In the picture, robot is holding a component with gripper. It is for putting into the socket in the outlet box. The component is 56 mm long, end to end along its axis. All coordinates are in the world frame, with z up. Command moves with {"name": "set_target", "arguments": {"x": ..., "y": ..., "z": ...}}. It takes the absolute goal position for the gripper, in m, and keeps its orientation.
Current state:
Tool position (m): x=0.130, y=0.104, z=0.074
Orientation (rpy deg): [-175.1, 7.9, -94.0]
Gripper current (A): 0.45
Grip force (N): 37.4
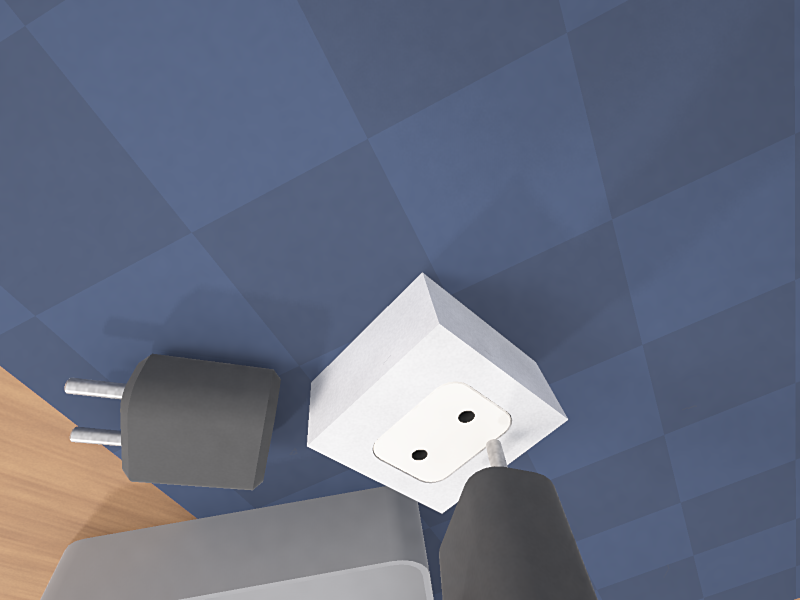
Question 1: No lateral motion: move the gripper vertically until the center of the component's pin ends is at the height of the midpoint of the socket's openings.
{"name": "set_target", "arguments": {"x": 0.130, "y": 0.104, "z": 0.069}}
